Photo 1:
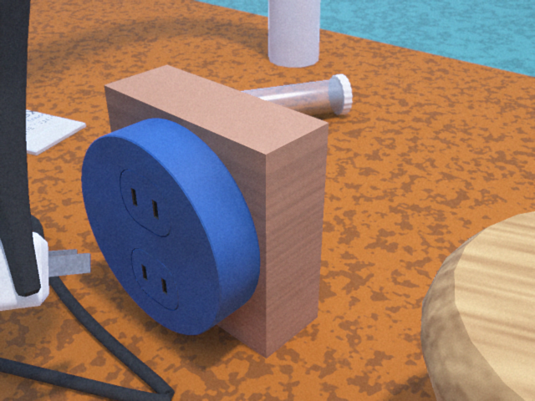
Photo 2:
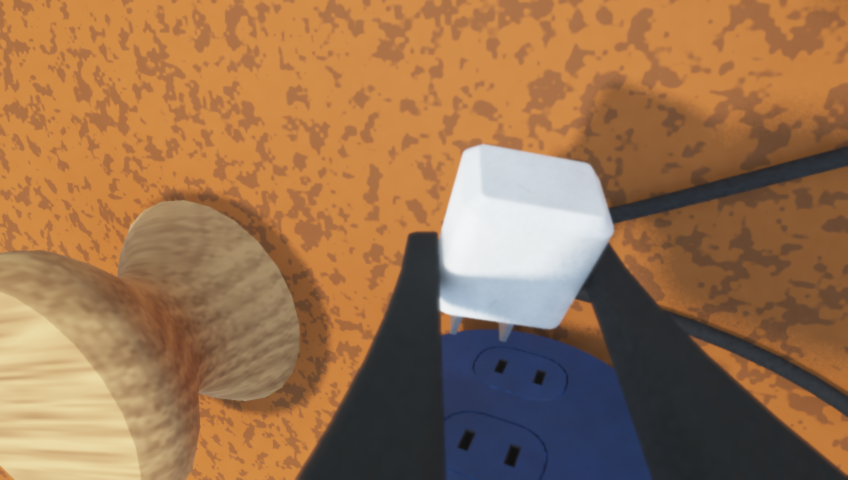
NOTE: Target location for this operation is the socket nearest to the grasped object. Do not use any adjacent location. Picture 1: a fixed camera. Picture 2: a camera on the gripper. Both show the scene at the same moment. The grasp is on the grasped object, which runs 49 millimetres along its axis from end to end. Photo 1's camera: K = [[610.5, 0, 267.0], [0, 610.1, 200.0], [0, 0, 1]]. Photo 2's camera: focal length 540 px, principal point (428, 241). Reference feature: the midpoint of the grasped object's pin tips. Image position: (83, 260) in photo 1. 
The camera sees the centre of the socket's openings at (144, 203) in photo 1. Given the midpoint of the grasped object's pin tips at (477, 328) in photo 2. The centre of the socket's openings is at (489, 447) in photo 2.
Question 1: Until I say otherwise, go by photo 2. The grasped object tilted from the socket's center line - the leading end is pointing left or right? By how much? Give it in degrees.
left, 11 degrees

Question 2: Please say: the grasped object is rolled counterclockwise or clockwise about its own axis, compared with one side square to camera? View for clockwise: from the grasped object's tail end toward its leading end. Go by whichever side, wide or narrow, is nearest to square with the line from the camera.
counterclockwise

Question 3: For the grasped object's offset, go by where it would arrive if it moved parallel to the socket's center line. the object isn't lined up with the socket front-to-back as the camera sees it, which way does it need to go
forward, toward the camera

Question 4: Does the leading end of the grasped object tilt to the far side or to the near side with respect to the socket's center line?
far side

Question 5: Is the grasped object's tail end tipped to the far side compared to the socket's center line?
no

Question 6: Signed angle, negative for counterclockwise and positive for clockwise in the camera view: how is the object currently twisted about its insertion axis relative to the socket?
-22°

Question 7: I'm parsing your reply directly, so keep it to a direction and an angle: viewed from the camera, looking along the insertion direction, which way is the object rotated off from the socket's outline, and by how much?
counterclockwise 22°
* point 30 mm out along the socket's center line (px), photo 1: (74, 237)
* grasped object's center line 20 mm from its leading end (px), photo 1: (21, 266)
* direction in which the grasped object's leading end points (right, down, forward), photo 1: [0.81, -0.03, 0.59]
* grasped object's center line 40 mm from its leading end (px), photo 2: (526, 212)
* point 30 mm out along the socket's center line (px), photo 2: (503, 353)
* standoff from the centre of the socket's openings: 32.4 mm
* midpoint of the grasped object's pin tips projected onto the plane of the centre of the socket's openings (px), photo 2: (465, 427)
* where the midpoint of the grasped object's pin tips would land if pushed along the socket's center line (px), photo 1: (159, 220)

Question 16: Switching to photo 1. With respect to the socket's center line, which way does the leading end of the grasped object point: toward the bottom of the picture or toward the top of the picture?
down

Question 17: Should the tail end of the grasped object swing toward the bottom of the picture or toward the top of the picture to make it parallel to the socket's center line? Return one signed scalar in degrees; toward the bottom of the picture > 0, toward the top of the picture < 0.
22

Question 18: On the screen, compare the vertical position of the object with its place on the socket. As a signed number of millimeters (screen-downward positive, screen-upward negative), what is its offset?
+8.2 mm

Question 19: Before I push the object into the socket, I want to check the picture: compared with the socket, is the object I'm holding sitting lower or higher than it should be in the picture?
lower
